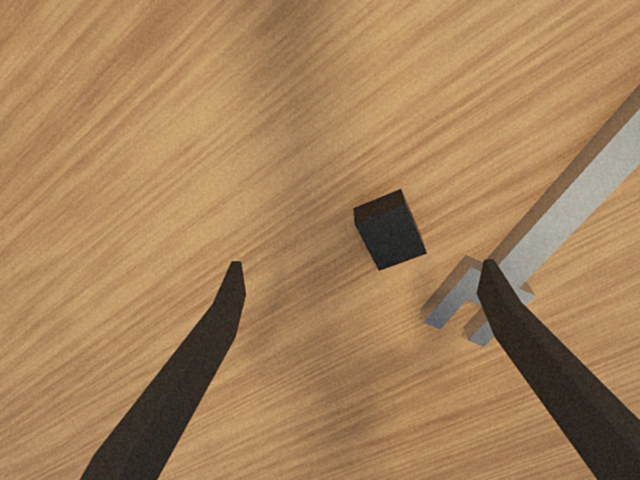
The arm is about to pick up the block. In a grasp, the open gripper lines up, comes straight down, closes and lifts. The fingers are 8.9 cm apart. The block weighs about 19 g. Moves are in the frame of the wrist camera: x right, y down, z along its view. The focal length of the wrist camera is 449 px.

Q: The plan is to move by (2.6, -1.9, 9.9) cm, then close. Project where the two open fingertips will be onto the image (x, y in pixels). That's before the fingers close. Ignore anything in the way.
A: (314, 232) and (463, 231)

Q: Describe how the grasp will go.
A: It's held firmly, and lifts cleanly.
